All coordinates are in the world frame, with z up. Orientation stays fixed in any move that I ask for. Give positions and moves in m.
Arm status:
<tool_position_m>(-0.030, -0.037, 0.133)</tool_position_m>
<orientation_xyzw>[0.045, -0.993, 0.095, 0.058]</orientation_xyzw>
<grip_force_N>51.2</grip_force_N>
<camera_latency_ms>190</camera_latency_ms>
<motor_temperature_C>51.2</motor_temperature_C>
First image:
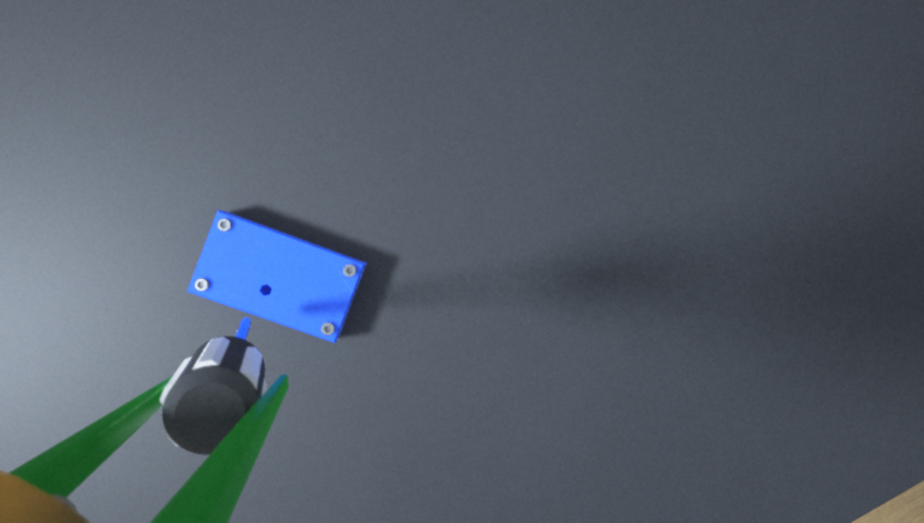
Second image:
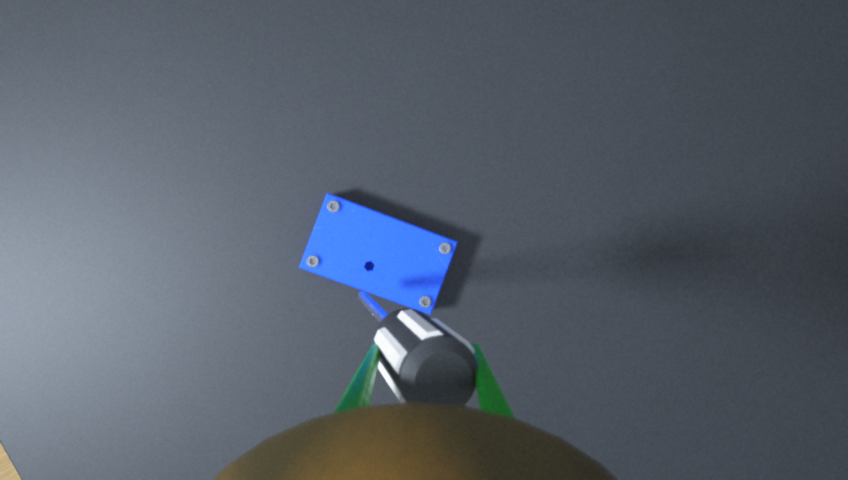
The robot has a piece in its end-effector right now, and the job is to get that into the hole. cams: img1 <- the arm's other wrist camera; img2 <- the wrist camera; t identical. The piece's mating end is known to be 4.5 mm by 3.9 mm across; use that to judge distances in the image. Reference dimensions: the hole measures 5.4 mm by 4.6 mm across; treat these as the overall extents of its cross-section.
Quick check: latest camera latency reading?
190 ms

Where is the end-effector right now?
(-0.030, -0.037, 0.133)

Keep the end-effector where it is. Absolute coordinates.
(-0.030, -0.037, 0.133)
